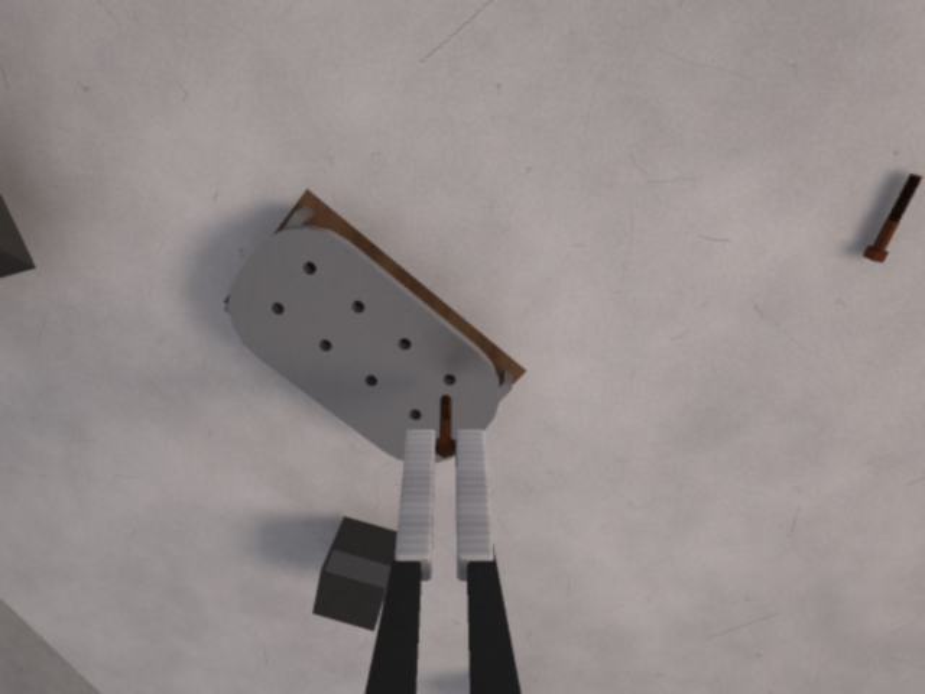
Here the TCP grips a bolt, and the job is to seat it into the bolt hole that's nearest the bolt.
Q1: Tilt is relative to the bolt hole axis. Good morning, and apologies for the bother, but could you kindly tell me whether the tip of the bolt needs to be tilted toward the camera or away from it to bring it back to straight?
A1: Away

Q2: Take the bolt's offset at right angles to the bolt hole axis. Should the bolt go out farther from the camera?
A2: No

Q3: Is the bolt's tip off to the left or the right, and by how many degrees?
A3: The left, 7°
